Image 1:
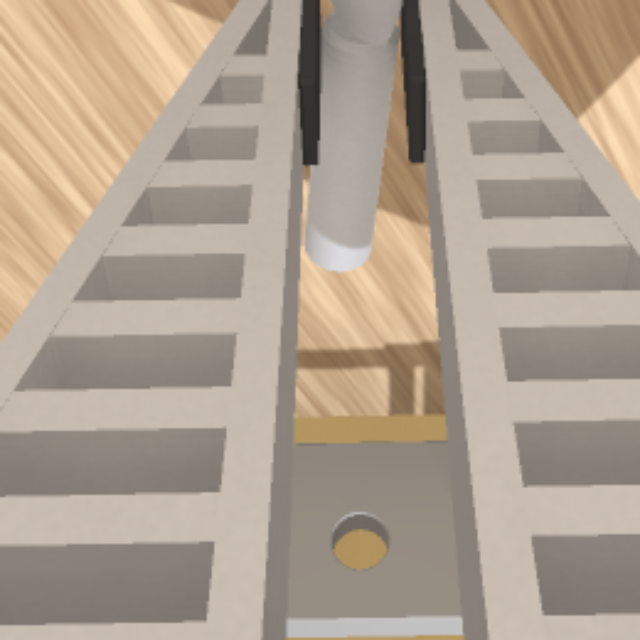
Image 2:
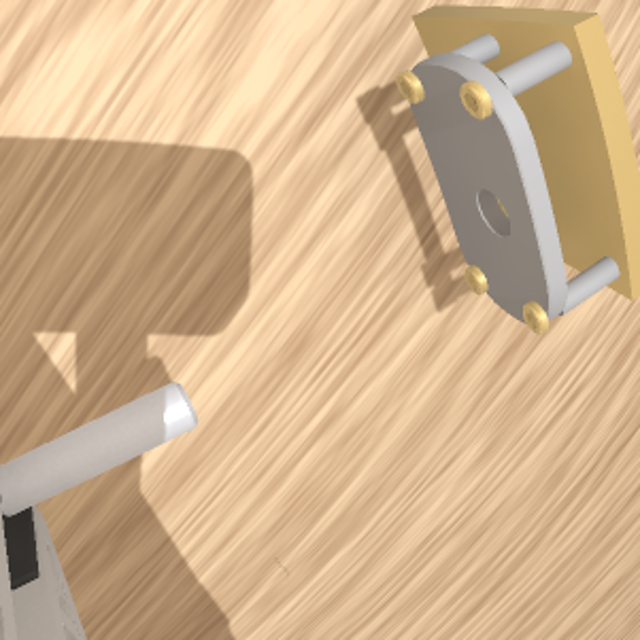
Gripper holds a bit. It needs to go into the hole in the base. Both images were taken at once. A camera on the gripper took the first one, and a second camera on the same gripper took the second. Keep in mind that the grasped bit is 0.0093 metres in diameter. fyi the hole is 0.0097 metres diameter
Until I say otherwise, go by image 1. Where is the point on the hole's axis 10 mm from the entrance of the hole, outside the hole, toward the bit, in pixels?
(358, 505)
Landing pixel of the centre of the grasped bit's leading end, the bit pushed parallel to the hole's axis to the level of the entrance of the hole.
(349, 542)
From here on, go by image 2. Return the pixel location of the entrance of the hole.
(493, 213)
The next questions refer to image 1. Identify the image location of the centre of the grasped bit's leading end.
(337, 249)
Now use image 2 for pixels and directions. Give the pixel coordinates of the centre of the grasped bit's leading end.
(189, 402)
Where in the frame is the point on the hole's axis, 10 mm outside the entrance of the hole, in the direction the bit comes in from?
(455, 236)
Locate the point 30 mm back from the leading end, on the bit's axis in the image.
(41, 473)
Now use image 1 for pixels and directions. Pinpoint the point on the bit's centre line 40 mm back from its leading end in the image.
(361, 22)
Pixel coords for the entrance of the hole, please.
(360, 540)
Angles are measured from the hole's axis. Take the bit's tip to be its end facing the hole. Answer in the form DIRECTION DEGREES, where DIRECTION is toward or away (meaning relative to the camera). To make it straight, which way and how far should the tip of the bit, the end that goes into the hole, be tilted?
toward 2.9
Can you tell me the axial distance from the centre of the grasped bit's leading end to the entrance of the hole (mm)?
70.6 mm
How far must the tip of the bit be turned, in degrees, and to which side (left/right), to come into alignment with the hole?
5.7 degrees, right
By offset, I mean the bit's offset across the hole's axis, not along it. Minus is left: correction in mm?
1.8 mm
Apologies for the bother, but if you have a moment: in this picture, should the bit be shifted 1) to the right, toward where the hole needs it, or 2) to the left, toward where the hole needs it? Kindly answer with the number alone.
1
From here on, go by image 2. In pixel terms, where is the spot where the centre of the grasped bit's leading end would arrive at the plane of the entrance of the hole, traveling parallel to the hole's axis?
(496, 222)
